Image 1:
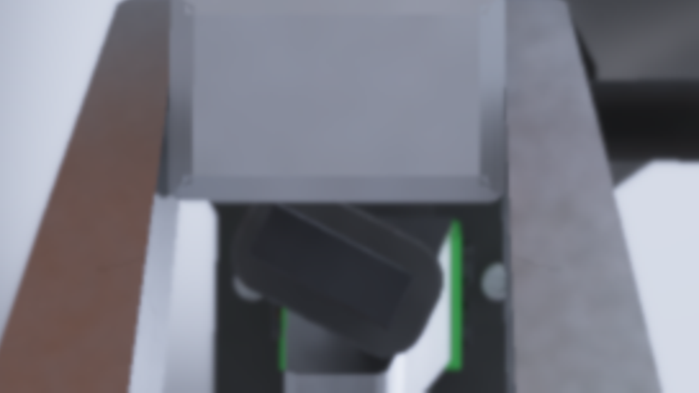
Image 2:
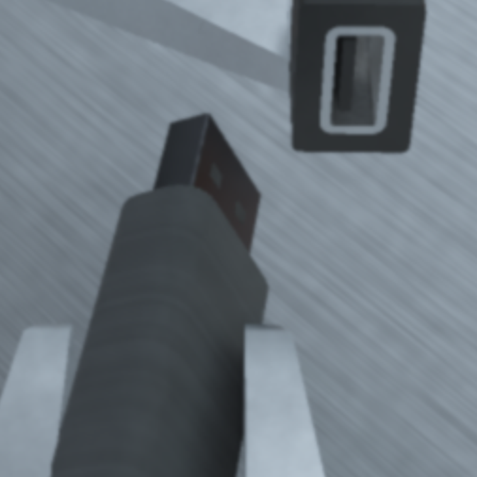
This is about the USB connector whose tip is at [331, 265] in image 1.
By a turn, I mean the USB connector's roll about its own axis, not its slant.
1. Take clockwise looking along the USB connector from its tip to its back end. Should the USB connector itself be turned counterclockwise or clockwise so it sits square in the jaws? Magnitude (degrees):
counterclockwise, 27°

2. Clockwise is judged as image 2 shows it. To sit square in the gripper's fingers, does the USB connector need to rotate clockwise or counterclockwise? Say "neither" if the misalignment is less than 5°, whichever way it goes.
clockwise

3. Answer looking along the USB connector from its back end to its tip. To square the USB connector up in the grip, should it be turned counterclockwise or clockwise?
clockwise
